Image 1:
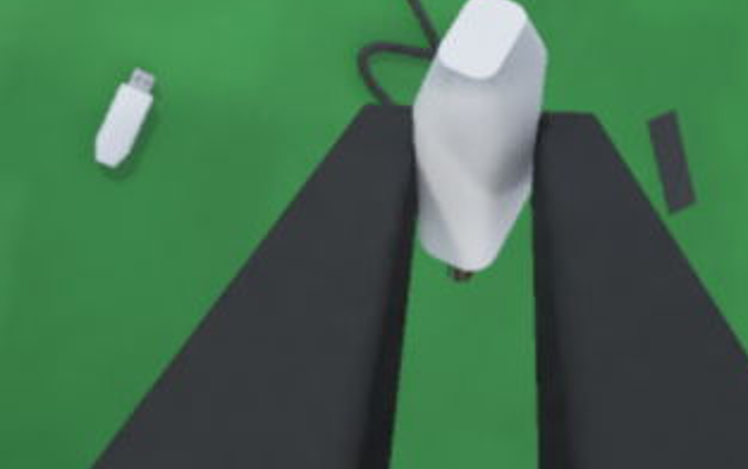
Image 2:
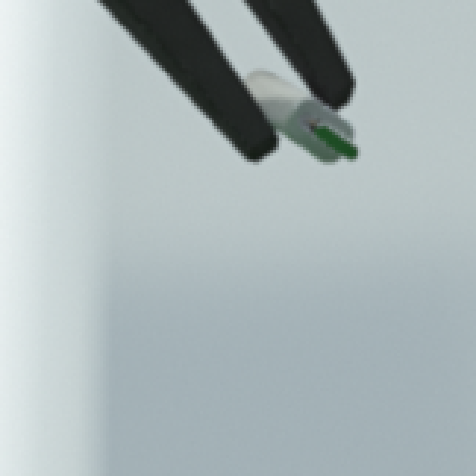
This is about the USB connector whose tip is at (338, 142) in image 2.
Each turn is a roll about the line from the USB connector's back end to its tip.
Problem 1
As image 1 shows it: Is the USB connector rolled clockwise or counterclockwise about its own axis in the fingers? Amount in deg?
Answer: Clockwise, 24.3°
